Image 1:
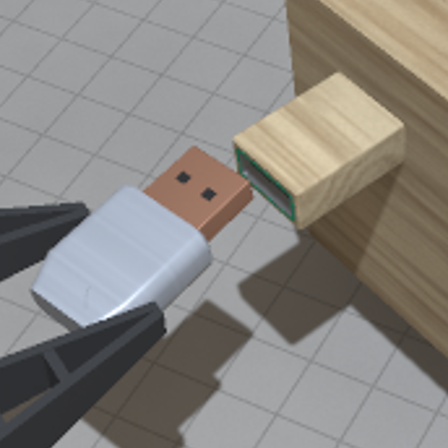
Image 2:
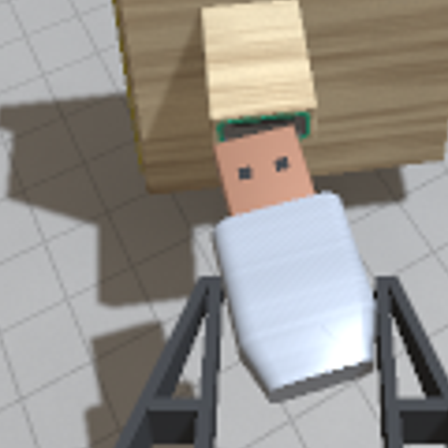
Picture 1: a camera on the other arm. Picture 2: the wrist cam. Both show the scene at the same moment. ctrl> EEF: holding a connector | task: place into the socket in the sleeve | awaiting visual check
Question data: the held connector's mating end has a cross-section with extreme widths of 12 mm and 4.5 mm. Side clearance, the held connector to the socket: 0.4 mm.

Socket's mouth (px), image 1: (265, 184)
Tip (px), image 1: (224, 171)
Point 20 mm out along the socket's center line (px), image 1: (162, 251)
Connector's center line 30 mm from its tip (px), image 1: (83, 302)
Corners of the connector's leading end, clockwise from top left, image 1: (193, 144), (250, 180), (255, 198), (199, 162)
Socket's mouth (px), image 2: (264, 129)
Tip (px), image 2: (253, 141)
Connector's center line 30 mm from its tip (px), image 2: (313, 350)
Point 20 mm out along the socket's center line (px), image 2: (280, 251)
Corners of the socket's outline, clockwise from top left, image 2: (222, 124), (305, 115), (305, 135), (223, 144)
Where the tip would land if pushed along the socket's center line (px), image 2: (249, 109)
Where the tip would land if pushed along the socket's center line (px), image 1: (253, 152)
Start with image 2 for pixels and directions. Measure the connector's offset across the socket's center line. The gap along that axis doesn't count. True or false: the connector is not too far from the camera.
True
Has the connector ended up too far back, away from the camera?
No
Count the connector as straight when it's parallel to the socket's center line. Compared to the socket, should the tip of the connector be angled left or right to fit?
Right.
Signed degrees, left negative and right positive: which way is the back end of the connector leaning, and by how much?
+8.3°
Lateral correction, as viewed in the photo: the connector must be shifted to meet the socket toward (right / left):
Right
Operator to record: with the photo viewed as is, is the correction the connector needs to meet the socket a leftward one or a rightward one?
Rightward
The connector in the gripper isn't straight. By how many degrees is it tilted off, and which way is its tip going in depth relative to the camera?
5.3°, tip toward the camera
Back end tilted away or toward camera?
away
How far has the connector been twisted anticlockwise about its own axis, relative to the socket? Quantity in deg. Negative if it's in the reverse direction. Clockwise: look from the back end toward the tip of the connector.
0.0
